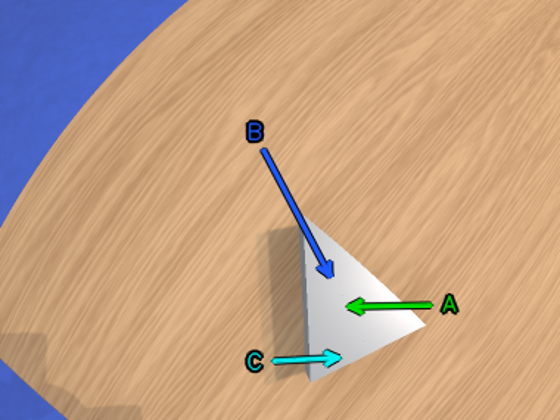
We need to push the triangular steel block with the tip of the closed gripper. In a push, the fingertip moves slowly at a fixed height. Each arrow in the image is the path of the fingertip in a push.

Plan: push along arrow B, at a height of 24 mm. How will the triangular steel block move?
It slides along with almost no turn.
